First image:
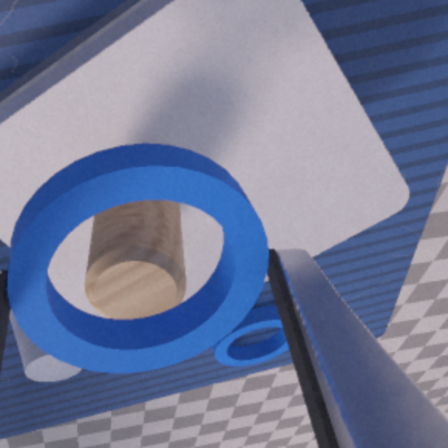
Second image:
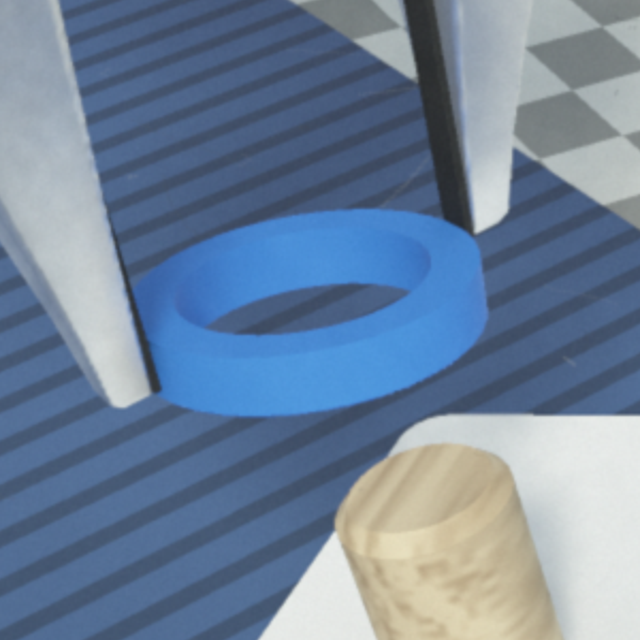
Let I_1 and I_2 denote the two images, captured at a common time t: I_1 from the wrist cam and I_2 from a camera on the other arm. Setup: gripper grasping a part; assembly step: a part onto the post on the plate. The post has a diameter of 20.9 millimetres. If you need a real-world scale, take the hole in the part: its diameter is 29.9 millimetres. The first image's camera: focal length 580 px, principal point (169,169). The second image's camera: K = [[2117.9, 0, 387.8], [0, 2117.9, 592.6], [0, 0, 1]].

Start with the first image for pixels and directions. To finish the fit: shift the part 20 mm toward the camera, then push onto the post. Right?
No. That move goes the wrong way. Swing the part's rear end 9° left, pivoting on its leading end. Shift the part 20 mm away from the camera. Then guide it straight on.
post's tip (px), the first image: (135,293)
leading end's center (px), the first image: (136,252)
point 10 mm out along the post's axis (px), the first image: (134,330)
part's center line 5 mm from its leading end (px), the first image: (141,271)
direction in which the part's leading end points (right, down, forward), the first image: [-0.20, -0.49, 0.85]
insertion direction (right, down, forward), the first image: [-0.03, -0.51, 0.86]
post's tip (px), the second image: (418,487)
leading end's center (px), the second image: (312,336)
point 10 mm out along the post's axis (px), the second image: (393,413)
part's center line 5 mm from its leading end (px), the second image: (305,296)
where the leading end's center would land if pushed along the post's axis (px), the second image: (343,421)
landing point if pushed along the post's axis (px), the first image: (137,210)
